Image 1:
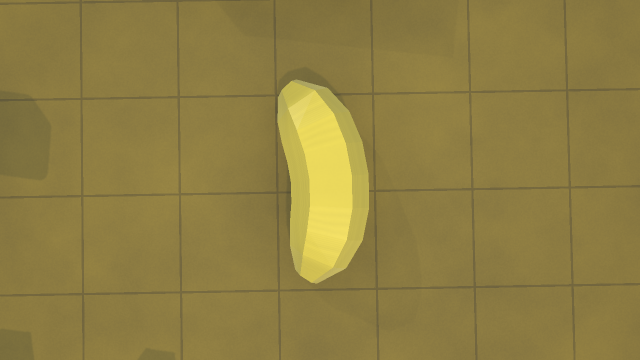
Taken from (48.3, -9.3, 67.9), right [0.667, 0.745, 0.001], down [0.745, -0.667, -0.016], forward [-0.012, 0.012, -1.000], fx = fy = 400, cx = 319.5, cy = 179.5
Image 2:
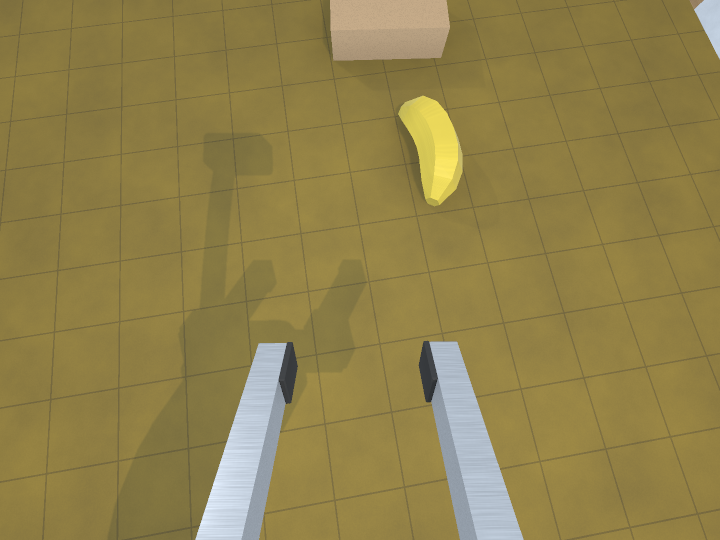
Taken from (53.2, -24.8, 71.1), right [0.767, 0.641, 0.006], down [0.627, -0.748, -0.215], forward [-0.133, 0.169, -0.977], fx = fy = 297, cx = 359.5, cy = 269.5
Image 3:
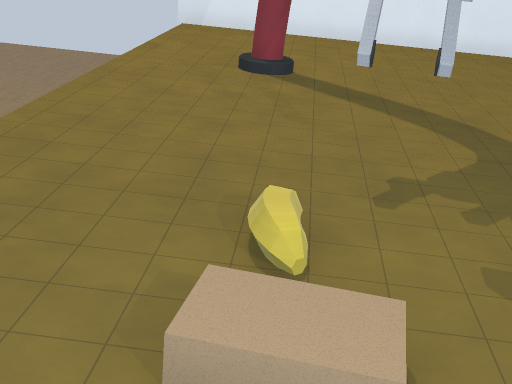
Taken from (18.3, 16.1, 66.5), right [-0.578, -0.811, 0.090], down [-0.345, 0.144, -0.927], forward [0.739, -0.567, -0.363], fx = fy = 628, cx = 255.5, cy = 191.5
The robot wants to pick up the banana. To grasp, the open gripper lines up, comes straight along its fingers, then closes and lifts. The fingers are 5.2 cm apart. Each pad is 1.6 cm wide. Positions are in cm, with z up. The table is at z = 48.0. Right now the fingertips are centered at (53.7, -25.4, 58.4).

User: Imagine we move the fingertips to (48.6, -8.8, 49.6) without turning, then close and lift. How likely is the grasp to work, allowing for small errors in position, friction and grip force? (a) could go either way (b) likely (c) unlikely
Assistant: b
